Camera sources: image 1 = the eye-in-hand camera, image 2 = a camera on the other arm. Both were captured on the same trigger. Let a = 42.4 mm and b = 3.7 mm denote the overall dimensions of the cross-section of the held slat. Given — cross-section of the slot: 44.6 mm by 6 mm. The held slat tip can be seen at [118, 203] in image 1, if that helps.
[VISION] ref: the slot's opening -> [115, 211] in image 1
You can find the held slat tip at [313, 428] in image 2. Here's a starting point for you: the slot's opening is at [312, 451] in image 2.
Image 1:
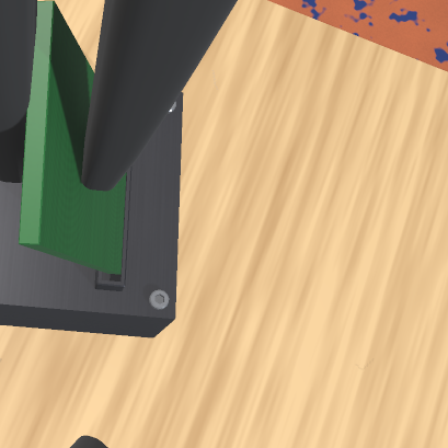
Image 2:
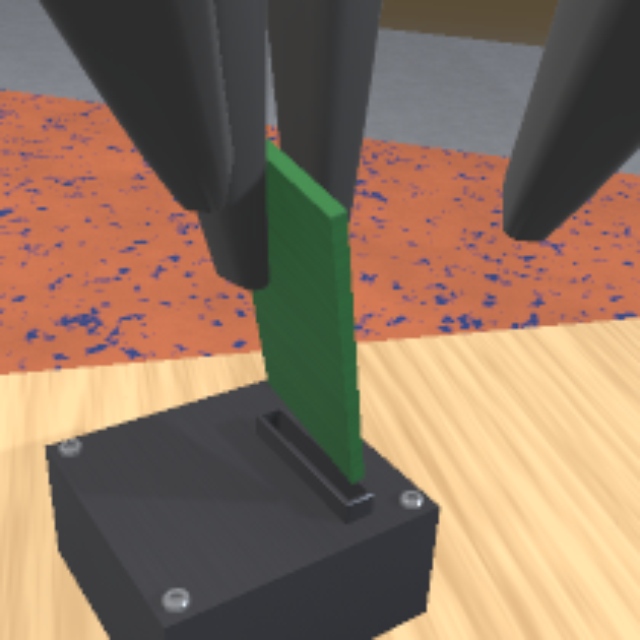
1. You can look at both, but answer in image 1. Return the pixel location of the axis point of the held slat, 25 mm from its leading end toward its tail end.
[103, 188]
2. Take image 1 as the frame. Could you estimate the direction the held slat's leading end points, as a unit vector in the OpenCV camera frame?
[0.24, 0.07, 0.97]
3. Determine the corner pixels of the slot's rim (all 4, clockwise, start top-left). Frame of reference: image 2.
[262, 415], [279, 409], [367, 492], [349, 499]
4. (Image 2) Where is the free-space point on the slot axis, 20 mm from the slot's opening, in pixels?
[314, 390]
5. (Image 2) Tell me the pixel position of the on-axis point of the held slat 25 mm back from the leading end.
[306, 368]
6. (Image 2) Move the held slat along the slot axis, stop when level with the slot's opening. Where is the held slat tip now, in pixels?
[312, 452]
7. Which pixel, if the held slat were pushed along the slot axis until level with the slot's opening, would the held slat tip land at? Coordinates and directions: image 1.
[115, 212]
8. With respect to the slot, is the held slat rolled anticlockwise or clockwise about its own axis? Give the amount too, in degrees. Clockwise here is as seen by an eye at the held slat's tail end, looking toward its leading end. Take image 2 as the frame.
0 degrees
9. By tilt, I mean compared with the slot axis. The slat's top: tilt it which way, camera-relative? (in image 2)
Away from the camera.
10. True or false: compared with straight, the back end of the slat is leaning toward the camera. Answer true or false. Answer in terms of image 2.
true
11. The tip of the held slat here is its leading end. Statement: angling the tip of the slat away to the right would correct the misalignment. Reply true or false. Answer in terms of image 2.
false
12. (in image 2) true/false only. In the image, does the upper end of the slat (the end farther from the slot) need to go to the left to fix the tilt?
false
